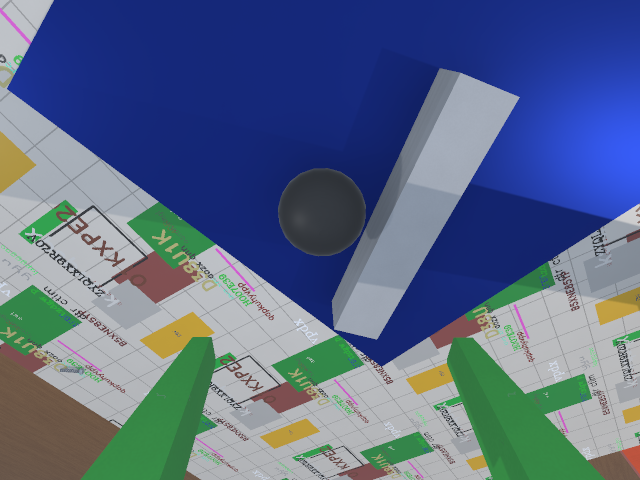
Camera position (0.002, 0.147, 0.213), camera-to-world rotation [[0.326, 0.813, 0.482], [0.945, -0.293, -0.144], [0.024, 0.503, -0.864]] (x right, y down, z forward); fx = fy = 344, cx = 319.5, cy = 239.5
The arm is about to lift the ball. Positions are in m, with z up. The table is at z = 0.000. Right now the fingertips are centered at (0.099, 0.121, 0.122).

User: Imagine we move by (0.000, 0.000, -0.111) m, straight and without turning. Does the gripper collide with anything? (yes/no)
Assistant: yes
